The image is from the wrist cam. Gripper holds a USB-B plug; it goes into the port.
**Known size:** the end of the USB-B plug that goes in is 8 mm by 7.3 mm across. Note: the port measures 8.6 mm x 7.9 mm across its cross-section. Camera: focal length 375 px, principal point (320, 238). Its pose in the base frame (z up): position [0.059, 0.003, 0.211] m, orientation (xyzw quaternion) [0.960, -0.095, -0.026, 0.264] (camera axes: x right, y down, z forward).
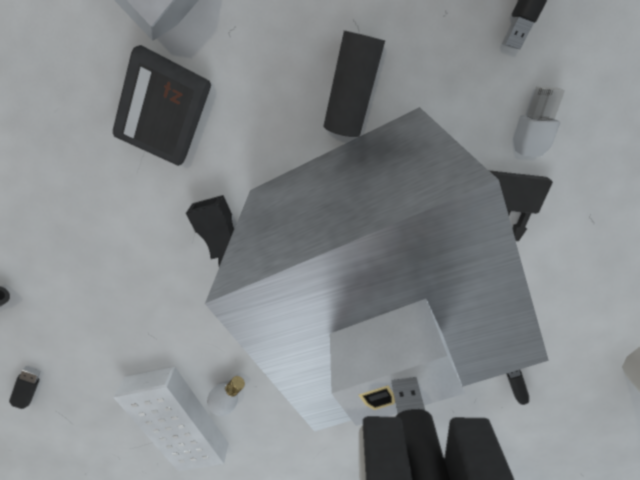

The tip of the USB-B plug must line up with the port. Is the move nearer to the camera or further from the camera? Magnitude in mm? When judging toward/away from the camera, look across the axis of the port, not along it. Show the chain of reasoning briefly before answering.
Tip at (404, 385), port at (378, 398)
Gap along the axis ≈ 0.2 mm
Pushed straight in, it lands at (404, 384)
Its miss has a component of 10.0 px nearer to the camera
Scale that way ≈ 1.98 px/mm
Offset = 10.0 / 1.98 = 5.1 mm
Answer: further, 5.1 mm
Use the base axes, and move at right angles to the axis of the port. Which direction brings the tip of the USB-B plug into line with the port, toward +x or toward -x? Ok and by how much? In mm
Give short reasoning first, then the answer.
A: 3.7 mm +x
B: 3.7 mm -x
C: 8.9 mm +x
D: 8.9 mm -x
Move to the right ≈ -9.0 mm, along [1.00, 0.02, 0.00]
Move further from the camera ≈ 5.0 mm, along [0.02, -1.00, 0.00]
x: -9.0 × 1.0 + 5.0 × 0.02 = -8.9 mm
Answer: D
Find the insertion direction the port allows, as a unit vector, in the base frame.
[0.00, 0.00, -1.00]
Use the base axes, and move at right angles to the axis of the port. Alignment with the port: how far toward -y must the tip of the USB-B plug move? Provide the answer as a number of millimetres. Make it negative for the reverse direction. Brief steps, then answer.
Move to the right ≈ -9.0 mm, along [1.00, 0.02, 0.00]
Move further from the camera ≈ 5.0 mm, along [0.02, -1.00, 0.00]
y: -9.0 × 0.02 + 5.0 × -1.0 = -5.2 mm
Answer: 5.2
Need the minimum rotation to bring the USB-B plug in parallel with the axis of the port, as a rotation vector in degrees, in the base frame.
[0, 0, 0]
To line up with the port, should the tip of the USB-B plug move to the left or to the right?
left
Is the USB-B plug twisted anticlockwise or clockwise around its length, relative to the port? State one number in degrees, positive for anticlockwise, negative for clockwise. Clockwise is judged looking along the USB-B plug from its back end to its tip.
-16
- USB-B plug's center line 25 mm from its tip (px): (422, 465)
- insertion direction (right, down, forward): [0.00, -0.51, 0.86]
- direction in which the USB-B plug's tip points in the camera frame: [0.00, -0.51, 0.86]
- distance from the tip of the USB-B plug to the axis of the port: 10.3 mm
